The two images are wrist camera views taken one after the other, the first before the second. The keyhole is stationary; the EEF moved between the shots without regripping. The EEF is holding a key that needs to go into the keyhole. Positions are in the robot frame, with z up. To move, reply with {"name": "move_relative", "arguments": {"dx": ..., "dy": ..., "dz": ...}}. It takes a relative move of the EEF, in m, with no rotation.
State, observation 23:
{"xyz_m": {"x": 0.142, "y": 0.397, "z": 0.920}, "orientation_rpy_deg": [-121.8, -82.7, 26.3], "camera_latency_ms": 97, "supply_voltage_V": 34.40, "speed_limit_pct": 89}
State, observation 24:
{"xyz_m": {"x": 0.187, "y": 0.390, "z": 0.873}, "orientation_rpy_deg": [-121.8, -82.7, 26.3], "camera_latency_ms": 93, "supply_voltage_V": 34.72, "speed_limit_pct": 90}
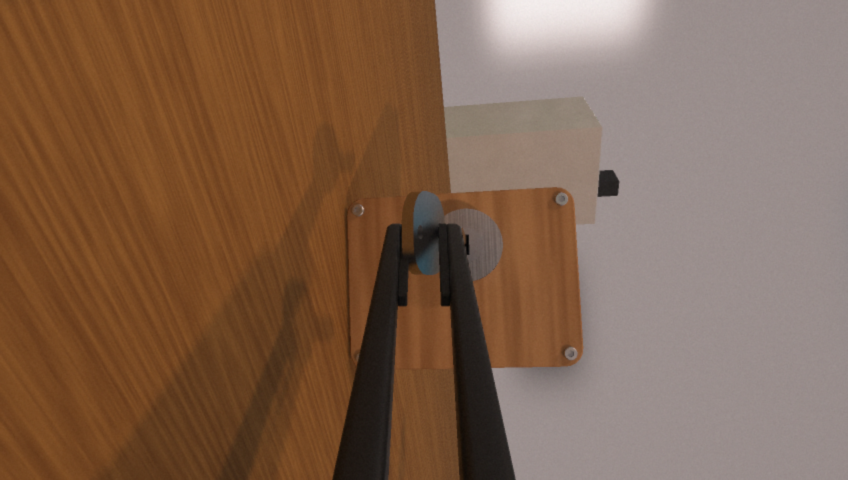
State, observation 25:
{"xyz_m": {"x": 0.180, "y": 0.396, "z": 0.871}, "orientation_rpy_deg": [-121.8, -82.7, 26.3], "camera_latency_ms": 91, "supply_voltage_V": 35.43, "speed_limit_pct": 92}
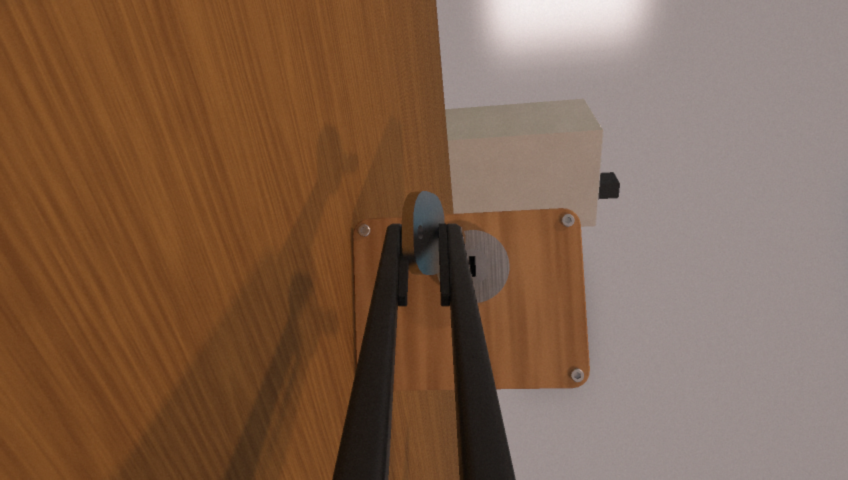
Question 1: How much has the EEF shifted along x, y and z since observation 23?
{"x": 0.038, "y": -0.001, "z": -0.049}
